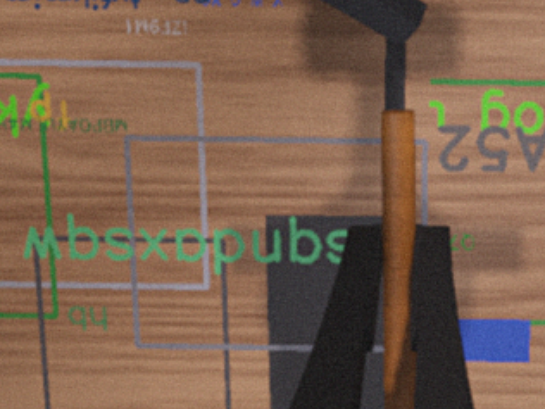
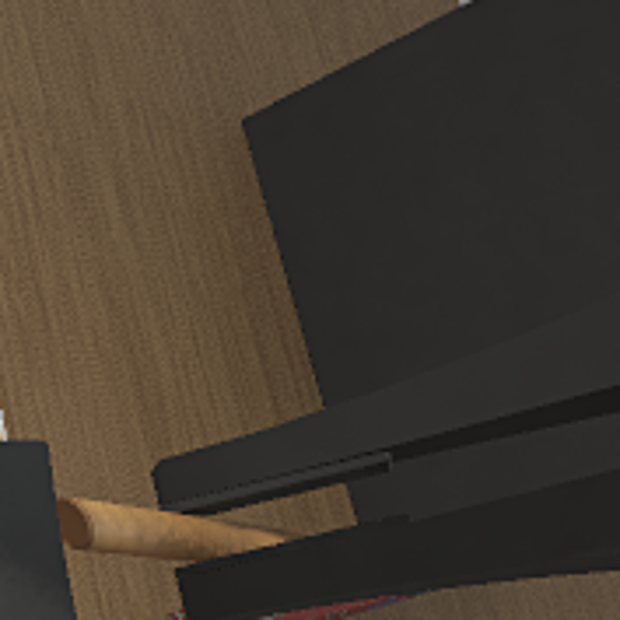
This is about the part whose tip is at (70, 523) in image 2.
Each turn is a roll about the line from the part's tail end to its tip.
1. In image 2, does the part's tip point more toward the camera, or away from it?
toward
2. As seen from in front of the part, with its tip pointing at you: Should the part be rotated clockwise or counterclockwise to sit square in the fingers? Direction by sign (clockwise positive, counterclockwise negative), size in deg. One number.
29
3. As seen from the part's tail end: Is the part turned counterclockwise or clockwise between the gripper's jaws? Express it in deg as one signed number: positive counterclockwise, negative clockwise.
-29
